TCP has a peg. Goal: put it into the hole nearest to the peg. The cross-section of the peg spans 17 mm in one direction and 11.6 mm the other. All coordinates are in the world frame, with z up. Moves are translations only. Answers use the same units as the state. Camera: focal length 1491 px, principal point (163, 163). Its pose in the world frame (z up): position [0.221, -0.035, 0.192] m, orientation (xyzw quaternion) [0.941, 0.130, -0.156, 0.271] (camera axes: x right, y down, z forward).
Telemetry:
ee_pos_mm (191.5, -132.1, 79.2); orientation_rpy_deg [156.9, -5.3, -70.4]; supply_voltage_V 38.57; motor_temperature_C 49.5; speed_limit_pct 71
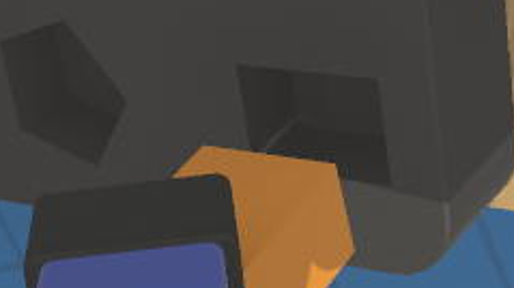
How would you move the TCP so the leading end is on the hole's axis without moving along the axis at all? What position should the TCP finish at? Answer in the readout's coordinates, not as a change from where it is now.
(187.8, -131.8, 78.4)
